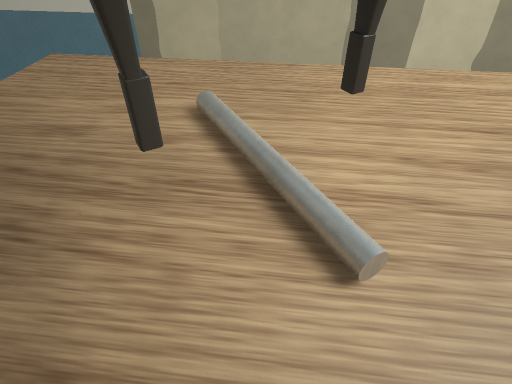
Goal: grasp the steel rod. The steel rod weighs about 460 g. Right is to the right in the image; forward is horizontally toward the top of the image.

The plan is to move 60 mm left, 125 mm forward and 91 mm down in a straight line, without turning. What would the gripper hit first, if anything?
The table
